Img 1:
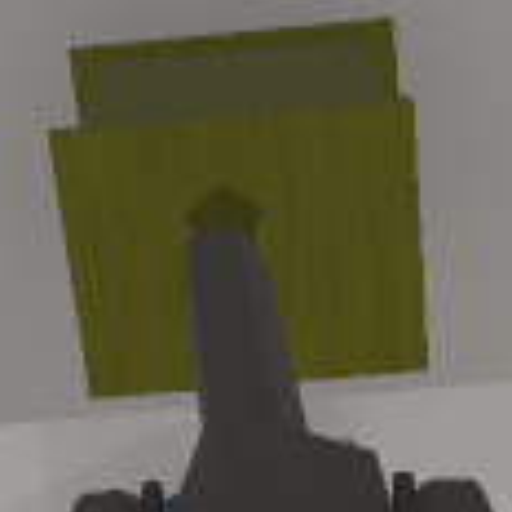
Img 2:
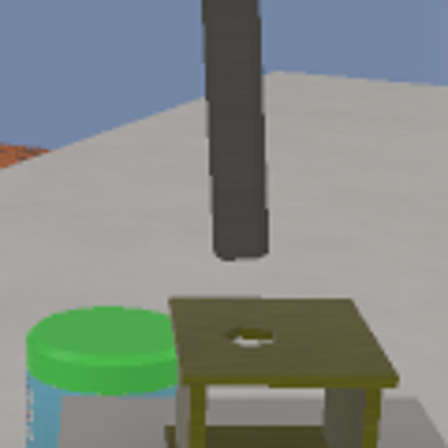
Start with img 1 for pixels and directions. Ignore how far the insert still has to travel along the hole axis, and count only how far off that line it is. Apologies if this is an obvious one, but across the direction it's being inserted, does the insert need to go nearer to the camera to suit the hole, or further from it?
further

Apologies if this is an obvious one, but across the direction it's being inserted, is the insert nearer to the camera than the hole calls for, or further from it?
nearer

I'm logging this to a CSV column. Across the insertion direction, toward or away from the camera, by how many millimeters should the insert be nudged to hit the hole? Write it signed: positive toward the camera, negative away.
-2.6

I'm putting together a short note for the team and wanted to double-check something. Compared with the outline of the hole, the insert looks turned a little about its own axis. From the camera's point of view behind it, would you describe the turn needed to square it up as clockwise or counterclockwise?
Counterclockwise

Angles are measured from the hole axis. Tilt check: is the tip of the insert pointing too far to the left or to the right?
left

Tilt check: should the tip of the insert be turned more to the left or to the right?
right

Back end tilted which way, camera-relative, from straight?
Toward the camera.
